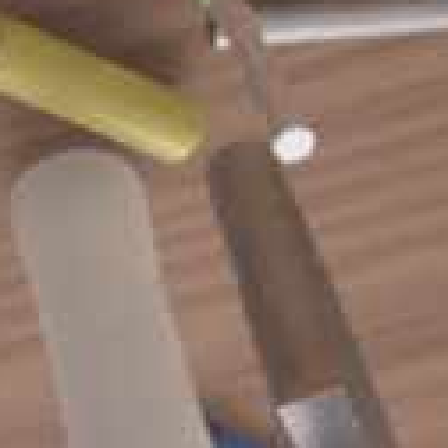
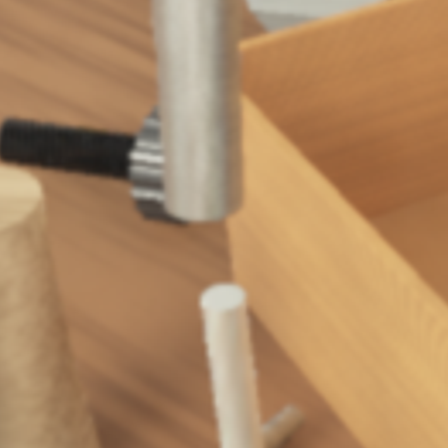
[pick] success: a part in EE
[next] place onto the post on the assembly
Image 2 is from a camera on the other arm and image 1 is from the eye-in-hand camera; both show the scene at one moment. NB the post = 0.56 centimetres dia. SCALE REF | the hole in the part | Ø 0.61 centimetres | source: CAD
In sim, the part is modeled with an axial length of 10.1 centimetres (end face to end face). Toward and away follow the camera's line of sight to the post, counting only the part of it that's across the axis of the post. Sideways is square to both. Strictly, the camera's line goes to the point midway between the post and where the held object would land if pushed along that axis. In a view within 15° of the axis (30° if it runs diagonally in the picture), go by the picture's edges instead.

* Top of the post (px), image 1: [294, 145]
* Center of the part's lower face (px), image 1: [243, 171]
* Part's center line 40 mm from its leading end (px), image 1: [318, 386]
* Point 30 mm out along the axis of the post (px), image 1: [369, 304]
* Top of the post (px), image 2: [223, 297]
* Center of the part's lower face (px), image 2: [205, 204]
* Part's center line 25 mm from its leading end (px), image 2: [197, 30]
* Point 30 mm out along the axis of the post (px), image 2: [197, 103]
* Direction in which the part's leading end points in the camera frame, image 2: [-0.02, 0.91, 0.42]
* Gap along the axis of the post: 8.0 mm
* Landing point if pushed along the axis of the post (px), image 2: [211, 253]
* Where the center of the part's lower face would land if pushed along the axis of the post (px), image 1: [227, 133]

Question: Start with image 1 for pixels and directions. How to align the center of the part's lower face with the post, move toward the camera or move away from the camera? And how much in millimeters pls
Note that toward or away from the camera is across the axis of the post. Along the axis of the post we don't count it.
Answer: Away, 7.1 mm

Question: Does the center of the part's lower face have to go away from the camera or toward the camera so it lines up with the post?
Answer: Away

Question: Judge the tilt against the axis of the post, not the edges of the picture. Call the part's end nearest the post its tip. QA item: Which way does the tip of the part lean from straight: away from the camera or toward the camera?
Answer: The tip leans 8° away from the camera.

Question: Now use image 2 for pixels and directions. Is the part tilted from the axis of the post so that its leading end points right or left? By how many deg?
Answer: Left, 5 deg

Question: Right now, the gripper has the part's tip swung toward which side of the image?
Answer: Left
